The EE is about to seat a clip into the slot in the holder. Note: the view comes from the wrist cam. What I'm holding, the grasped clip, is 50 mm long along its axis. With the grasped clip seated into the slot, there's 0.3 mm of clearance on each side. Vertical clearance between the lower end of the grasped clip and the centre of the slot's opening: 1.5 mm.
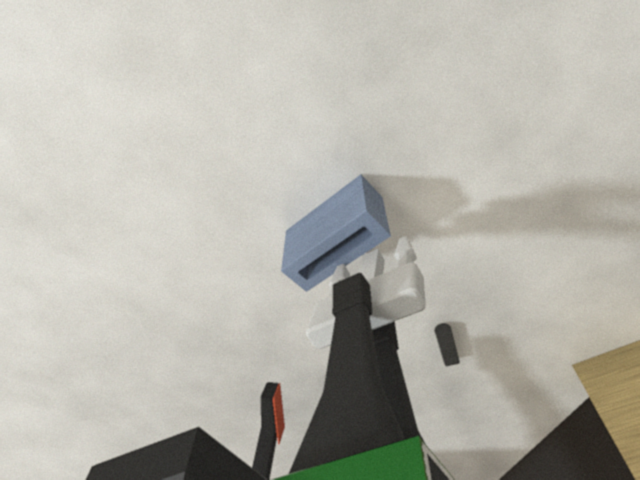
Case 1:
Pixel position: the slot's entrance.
(334, 254)
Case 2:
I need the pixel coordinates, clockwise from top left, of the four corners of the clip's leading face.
(336, 266), (406, 235), (413, 247), (343, 277)
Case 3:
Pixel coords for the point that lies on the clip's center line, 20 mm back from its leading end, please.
(370, 278)
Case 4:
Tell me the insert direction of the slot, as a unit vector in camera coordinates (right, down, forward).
[0.00, -0.59, 0.81]
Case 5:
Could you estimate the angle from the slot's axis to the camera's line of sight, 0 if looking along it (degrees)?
38 deg
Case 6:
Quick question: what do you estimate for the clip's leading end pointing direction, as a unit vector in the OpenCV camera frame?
[0.17, -0.38, 0.91]
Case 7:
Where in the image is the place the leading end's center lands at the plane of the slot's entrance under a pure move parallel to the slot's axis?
(373, 255)
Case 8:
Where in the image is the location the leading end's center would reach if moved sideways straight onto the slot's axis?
(334, 256)
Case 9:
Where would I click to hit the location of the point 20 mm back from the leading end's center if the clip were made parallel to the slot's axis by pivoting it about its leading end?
(378, 288)
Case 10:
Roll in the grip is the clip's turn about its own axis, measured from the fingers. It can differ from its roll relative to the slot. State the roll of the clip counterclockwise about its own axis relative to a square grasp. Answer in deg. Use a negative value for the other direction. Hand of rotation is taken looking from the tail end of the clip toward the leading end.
0
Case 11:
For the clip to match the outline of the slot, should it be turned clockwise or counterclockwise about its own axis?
counterclockwise
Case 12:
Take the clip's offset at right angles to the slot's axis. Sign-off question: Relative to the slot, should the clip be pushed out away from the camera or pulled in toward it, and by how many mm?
In toward the camera, 2.3 mm
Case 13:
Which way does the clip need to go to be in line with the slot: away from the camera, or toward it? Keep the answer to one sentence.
It needs to go toward the camera.
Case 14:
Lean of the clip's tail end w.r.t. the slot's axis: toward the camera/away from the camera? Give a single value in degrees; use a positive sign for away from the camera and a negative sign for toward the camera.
-14
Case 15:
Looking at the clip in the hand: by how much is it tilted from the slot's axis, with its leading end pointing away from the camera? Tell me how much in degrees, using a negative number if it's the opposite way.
14
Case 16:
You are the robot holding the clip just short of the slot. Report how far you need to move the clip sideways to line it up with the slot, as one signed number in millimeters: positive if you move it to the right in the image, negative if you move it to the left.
-16.9 mm
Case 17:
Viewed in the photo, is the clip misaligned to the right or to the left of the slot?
Right
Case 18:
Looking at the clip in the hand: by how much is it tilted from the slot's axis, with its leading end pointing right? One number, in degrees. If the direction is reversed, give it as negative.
9
